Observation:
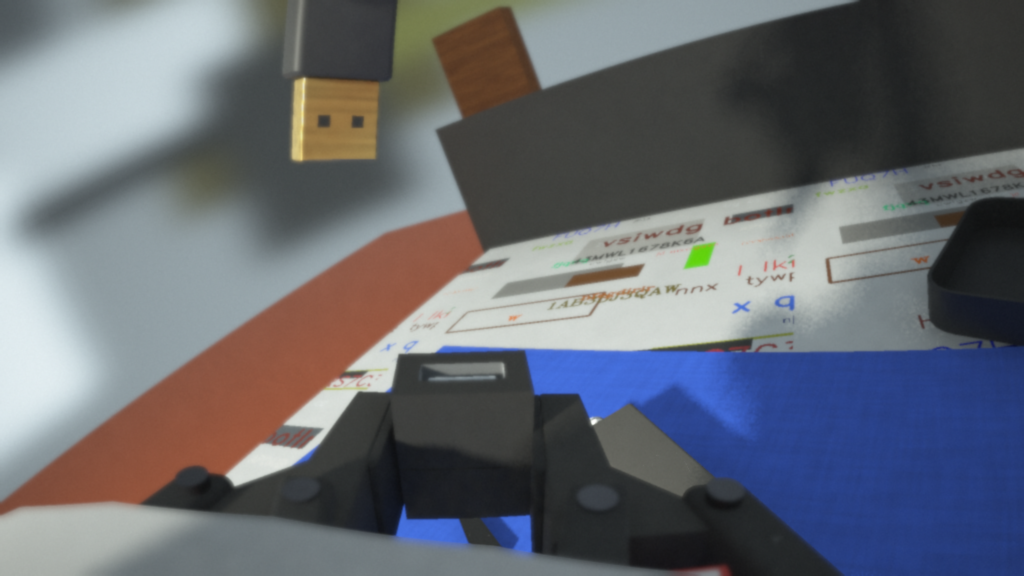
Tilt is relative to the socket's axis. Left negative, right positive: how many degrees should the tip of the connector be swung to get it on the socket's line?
4.5°

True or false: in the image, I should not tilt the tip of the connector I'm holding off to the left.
True

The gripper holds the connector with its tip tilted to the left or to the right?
The tip is tilted to the left.

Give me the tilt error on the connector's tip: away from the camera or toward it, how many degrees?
Toward the camera, 5.2°

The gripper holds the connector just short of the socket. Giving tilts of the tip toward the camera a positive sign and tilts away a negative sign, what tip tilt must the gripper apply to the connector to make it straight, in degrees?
-5.2°

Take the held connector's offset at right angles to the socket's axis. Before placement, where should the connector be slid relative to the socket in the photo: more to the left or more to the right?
It should be slid more to the right.

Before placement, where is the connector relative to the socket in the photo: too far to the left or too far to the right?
It's too far to the left.

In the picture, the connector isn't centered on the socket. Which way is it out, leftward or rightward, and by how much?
Leftward, 16.6 mm

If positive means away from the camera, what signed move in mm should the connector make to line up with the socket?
-13.8 mm

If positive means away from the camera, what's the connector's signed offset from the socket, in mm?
+13.8 mm

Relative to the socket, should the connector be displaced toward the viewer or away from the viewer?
Toward the viewer
